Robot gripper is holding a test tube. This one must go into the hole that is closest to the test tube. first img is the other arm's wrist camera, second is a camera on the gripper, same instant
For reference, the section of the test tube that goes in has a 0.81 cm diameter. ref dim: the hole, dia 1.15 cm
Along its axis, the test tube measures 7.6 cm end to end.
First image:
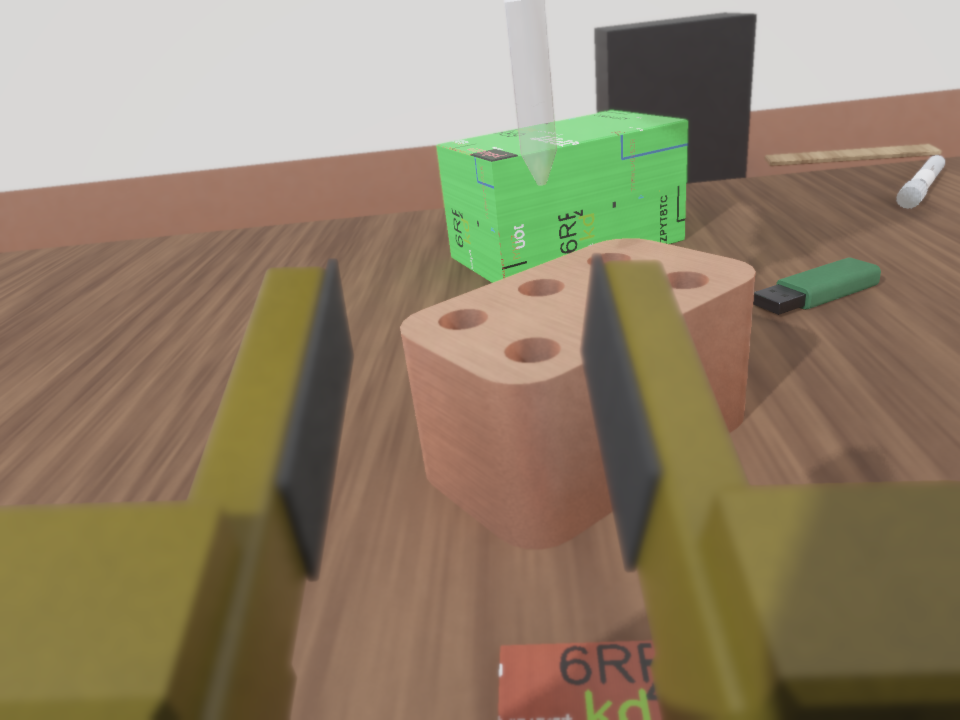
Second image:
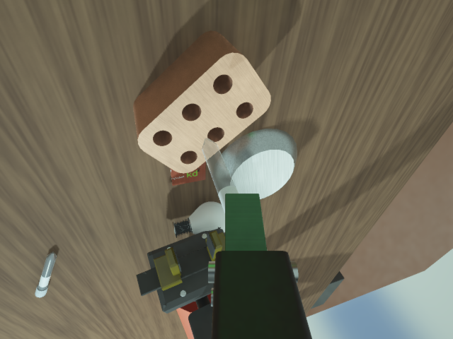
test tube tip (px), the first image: (541, 184)
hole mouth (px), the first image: (541, 287)
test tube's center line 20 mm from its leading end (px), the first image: (533, 91)
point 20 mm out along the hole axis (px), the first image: (535, 207)
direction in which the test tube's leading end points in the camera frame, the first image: [0.14, 0.87, 0.47]
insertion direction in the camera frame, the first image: [0.11, 0.88, 0.45]
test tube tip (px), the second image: (206, 139)
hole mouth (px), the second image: (191, 112)
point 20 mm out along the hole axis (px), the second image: (200, 131)
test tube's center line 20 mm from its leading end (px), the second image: (216, 165)
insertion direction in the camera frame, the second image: [-0.32, -0.66, 0.68]
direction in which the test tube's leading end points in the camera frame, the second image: [-0.29, -0.68, 0.67]
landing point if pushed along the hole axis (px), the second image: (194, 114)
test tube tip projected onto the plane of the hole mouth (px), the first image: (549, 289)
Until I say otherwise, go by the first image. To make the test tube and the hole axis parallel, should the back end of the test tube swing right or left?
right
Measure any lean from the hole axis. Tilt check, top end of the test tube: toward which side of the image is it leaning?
Left
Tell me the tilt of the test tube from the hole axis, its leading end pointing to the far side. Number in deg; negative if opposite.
1
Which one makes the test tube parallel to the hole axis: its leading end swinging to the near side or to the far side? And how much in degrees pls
1° to the near side
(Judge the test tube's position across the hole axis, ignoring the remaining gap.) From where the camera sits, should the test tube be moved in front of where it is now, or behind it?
behind
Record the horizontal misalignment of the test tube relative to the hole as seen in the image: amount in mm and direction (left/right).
1.9 mm right
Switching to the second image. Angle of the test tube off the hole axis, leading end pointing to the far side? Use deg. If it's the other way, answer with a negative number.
-1
